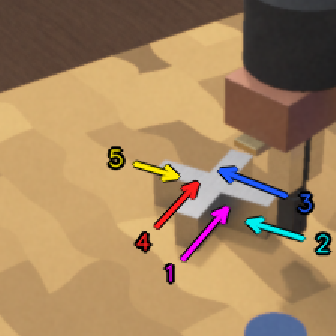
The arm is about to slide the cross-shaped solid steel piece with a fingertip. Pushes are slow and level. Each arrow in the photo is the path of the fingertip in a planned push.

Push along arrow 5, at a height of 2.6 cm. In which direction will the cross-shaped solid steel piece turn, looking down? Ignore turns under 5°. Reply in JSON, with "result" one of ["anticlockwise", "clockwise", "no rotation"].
{"result": "no rotation"}
